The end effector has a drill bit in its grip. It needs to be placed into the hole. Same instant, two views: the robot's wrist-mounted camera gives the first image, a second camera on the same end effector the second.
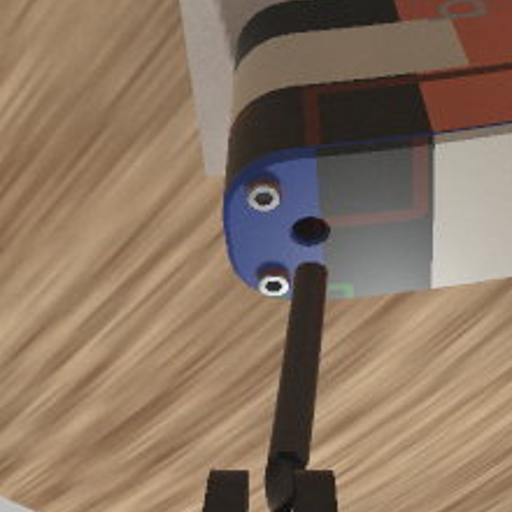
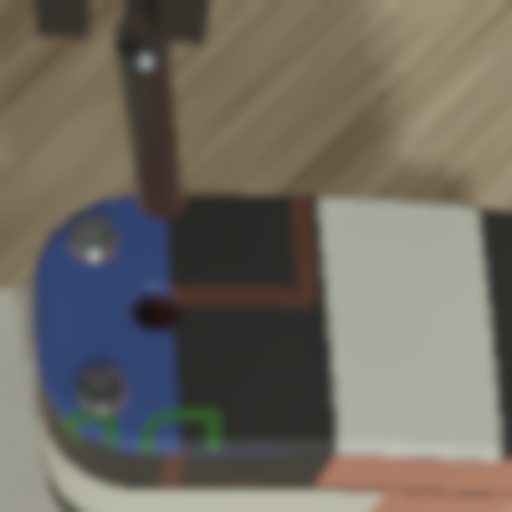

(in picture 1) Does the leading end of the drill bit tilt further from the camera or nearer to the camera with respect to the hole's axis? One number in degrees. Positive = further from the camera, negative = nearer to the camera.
0
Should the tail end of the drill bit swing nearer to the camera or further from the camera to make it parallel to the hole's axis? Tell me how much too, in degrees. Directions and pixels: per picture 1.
0°
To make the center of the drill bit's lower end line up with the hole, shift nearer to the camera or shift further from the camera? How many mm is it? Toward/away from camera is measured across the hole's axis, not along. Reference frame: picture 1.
4.8 mm further
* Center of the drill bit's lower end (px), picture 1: (311, 270)
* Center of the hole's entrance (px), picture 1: (309, 231)
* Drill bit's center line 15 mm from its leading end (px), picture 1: (299, 375)
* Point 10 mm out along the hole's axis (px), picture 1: (312, 287)
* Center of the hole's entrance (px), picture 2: (154, 308)
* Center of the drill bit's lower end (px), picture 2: (160, 203)
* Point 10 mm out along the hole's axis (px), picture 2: (161, 264)
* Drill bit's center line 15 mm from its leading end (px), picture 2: (151, 117)
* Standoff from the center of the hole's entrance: 12.1 mm
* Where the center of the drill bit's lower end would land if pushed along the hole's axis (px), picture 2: (153, 261)
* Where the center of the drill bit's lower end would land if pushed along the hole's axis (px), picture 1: (308, 202)
